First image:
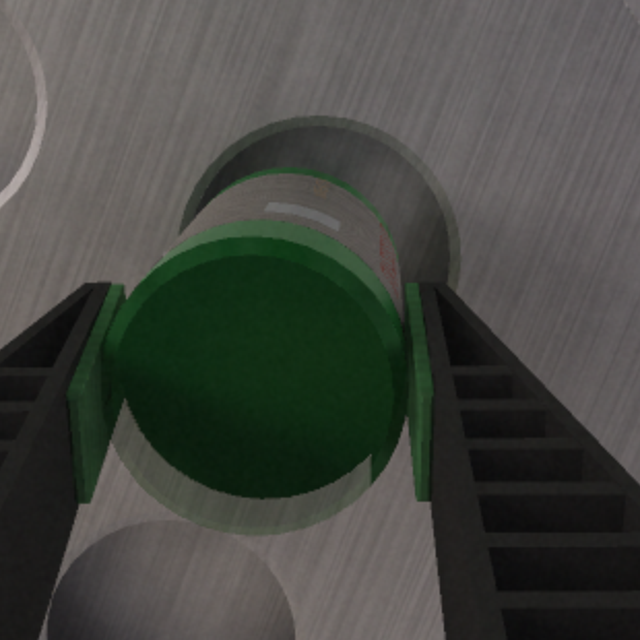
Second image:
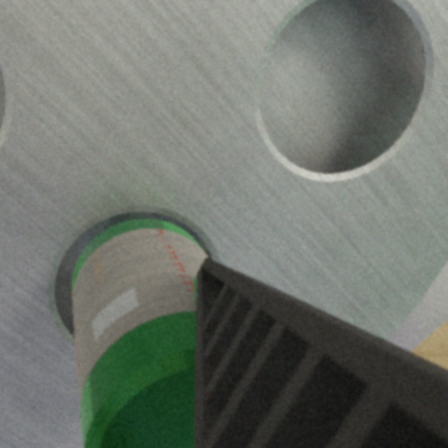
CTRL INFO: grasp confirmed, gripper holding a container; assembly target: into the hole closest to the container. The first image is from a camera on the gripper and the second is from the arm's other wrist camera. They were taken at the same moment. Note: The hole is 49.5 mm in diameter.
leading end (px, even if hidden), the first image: x=291, y=272
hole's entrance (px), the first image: x=318, y=257
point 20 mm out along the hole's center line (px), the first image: x=313, y=281
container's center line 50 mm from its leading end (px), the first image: x=265, y=350
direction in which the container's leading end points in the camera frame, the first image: [0.02, -0.13, 0.99]
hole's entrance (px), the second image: x=137, y=290
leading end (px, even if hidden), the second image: x=140, y=282
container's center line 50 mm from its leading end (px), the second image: x=178, y=387
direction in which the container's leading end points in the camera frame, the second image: [-0.16, -0.35, 0.92]
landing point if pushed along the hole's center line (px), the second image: x=138, y=274
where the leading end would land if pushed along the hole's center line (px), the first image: x=293, y=267
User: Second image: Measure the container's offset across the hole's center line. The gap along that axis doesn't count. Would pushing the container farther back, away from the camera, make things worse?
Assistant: No
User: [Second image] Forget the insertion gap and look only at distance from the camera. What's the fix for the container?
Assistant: Move it away from the camera.
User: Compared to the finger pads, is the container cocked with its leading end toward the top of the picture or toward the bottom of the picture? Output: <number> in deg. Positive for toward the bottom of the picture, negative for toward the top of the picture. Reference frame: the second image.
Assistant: +2
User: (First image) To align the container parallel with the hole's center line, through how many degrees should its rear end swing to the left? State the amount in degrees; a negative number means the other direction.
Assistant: 0
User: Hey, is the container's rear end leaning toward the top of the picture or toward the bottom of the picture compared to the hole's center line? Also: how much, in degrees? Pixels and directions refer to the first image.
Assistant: 0°
